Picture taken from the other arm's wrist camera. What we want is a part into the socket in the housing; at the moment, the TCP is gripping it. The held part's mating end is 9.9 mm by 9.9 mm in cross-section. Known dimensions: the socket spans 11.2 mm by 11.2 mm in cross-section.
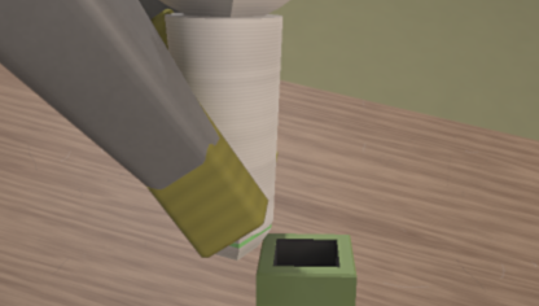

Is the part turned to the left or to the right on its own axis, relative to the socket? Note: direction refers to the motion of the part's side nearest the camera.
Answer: left
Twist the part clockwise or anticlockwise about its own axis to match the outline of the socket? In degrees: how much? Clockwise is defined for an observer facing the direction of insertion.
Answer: anticlockwise, 28 deg
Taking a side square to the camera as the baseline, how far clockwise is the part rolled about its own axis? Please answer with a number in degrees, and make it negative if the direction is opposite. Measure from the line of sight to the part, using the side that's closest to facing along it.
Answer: 36
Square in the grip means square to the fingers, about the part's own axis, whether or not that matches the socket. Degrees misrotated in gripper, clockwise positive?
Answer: +28°
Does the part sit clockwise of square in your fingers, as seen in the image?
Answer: Yes
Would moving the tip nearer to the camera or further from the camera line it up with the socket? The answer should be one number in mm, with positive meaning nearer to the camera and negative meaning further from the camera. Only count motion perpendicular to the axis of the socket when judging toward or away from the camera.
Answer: 1
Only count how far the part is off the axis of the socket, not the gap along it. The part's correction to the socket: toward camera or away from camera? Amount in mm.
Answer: Toward camera, 1 mm.
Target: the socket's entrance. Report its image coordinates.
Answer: (306, 252)
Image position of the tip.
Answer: (232, 249)
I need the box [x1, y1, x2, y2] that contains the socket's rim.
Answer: [272, 238, 340, 267]
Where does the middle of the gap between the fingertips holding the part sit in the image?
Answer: (247, 198)
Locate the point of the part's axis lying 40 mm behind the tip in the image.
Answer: (226, 11)
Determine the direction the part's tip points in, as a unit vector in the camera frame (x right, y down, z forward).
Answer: [-0.03, 0.95, 0.33]
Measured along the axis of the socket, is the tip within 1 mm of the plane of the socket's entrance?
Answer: yes
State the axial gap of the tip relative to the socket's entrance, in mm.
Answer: 0 mm
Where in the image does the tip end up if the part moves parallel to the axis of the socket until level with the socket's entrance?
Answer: (232, 250)
